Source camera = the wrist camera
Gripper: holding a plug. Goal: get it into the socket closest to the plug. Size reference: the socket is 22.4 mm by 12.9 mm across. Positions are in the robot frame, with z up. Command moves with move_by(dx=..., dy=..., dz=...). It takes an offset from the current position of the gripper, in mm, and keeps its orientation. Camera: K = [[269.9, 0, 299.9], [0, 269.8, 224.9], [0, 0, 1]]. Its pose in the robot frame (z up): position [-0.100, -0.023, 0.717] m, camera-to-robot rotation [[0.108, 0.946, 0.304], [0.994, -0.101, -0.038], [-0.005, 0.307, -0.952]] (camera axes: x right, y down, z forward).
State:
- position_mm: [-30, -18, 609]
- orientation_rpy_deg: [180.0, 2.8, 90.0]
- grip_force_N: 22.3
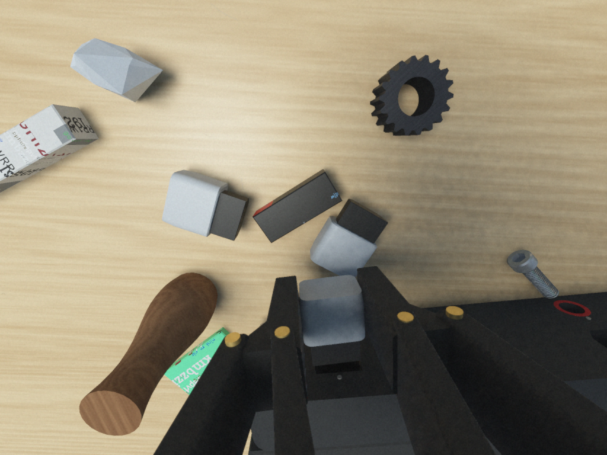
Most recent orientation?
[180.0, 2.8, 90.0]

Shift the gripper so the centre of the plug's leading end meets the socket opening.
move_by(dx=7, dy=1, dz=-2)
